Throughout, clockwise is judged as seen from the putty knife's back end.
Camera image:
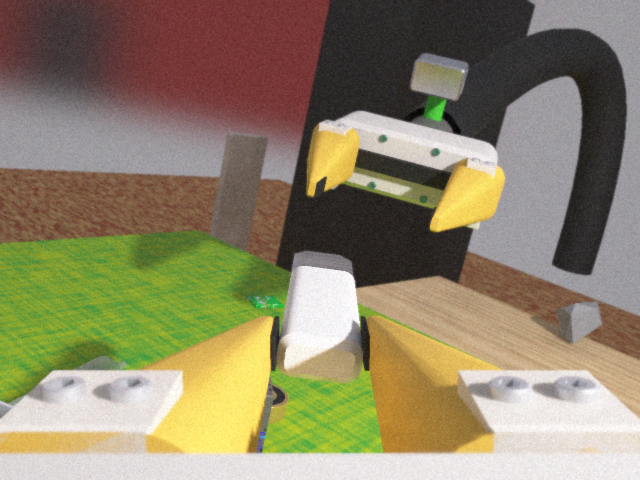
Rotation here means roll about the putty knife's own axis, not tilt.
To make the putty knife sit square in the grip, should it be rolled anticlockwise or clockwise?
Anticlockwise
